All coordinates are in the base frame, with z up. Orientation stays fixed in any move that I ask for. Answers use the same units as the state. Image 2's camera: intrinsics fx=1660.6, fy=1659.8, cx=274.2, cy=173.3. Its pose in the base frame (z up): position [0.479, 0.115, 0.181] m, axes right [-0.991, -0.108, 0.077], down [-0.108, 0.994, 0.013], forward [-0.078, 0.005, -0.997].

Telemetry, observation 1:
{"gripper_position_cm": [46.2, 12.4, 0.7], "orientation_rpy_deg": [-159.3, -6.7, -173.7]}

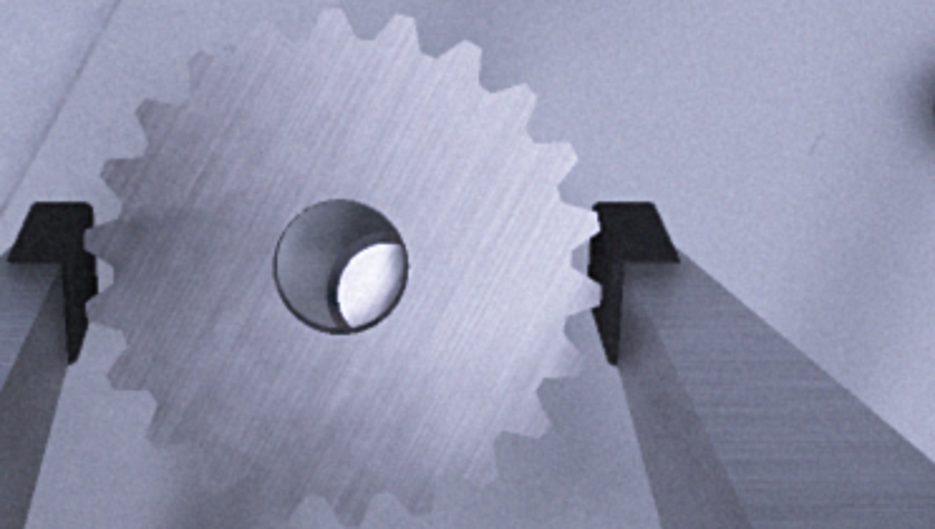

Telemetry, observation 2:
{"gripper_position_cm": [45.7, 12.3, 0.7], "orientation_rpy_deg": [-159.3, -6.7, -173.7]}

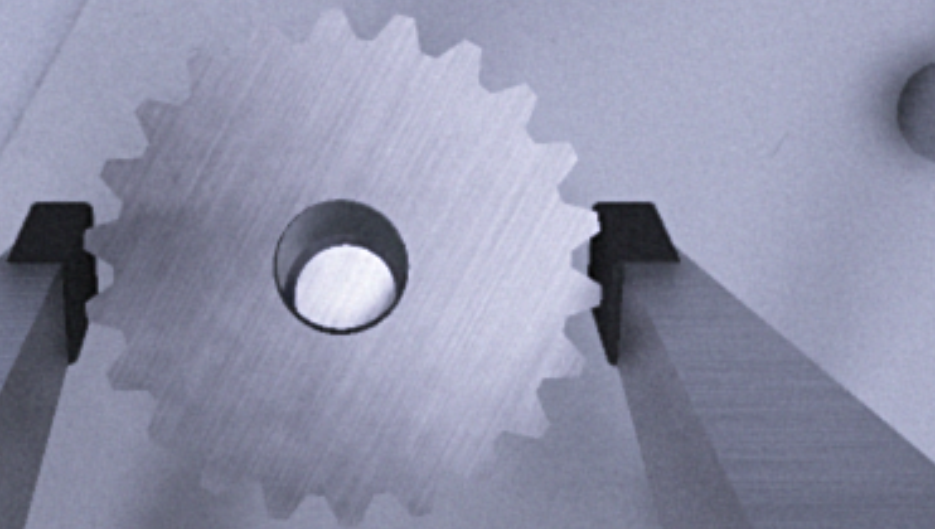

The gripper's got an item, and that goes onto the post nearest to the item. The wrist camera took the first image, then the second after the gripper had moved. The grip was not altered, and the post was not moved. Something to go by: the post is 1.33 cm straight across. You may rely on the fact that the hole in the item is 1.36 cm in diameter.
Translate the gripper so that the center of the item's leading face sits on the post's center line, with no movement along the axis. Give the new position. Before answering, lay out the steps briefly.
Now at [45.7, 12.3, 0.7]
Move by [-0.1, 0.3, 0.0]
x: 45.7 - 0.1 = 45.6
y: 12.3 + 0.3 = 12.6
z: 0.7 + 0.0 = 0.7
Answer: [45.6, 12.6, 0.7]
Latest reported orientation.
[-159.3, -6.7, -173.7]
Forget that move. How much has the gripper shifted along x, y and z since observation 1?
[-0.5, -0.1, 0.0]
